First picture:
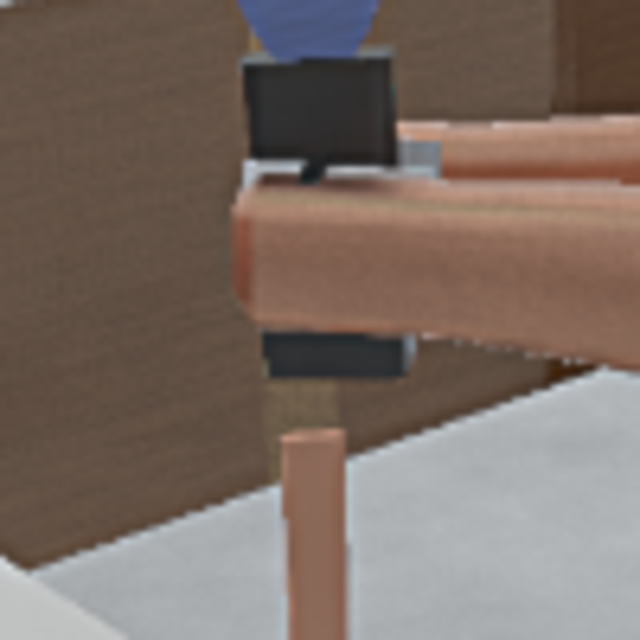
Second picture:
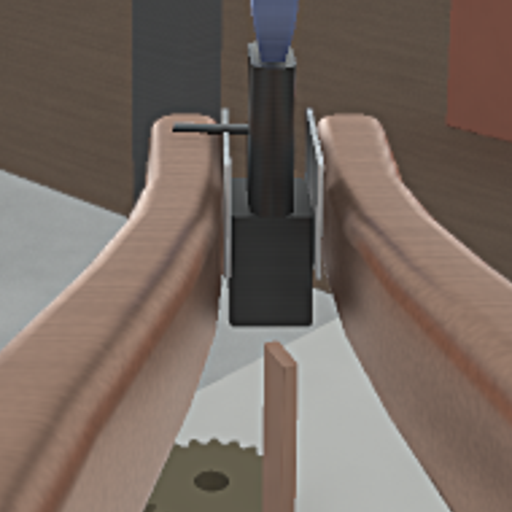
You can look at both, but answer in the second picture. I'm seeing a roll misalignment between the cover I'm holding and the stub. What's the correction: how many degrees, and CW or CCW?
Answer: 20° CCW
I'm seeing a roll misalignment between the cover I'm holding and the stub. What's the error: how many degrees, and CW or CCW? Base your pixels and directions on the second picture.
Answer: 20° CW
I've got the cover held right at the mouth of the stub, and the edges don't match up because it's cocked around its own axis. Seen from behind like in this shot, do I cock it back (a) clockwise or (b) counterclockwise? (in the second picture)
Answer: b
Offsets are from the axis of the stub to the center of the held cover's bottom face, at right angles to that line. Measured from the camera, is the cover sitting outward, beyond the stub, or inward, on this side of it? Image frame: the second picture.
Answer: Inward
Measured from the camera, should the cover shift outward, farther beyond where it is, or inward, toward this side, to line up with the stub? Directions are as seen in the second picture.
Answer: Outward
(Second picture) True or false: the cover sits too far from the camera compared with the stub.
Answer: False
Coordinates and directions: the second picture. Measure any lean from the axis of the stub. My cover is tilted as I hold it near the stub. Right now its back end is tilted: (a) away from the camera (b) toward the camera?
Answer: a
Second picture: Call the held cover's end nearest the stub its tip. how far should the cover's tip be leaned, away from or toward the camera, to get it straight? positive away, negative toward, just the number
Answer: +3°
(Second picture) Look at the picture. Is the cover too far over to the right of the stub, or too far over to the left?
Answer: left
